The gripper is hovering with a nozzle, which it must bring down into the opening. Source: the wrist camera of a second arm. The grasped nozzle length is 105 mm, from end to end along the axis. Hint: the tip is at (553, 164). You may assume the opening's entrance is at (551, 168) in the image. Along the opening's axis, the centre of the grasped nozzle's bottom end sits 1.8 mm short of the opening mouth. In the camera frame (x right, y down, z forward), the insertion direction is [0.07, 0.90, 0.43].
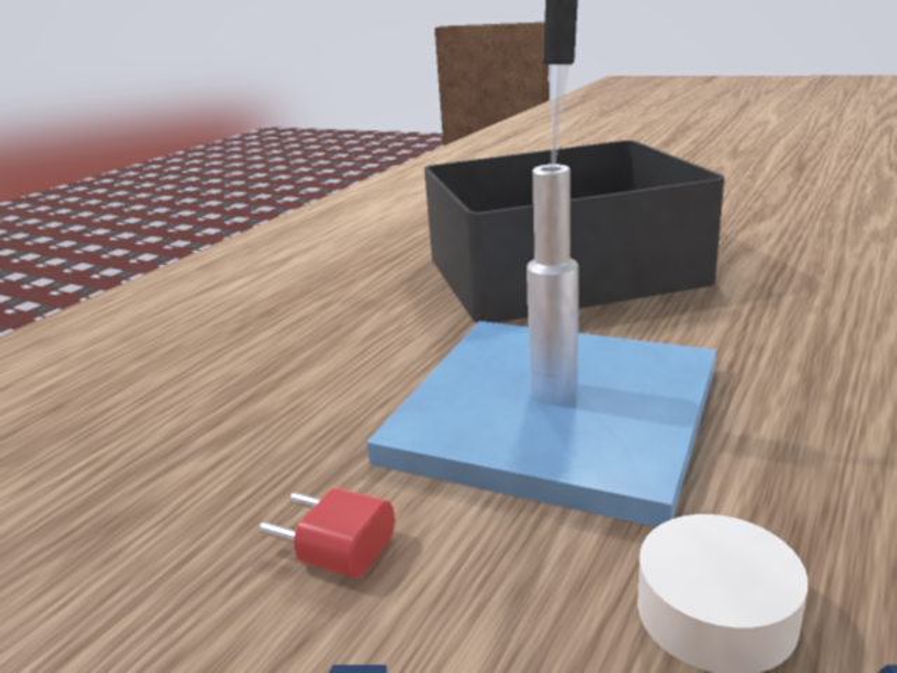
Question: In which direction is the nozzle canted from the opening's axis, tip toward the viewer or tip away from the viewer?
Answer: Toward

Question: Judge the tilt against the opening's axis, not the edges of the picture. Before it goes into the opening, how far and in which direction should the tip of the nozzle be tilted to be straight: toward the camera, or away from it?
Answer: 8.5° away from the camera

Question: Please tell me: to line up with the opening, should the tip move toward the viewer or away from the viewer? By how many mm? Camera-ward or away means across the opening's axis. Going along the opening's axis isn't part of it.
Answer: Hard to tell from this view: somewhere between 3.0 mm toward and 7.0 mm away. I'd look again from closer, or from another side.

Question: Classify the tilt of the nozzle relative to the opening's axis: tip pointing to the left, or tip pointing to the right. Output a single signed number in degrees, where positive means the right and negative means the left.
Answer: -3.6

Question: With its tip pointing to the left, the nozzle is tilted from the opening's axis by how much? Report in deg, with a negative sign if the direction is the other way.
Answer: 3.6
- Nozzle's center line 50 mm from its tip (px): (560, 31)
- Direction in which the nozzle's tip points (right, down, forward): [-0.01, 0.95, 0.31]
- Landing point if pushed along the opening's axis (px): (553, 168)
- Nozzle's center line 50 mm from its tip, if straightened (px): (552, 31)
